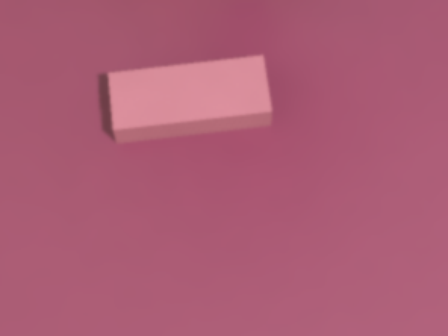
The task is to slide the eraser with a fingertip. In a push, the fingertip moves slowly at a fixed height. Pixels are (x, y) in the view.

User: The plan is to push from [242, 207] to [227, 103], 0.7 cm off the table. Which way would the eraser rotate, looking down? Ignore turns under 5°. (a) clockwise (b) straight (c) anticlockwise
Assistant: c
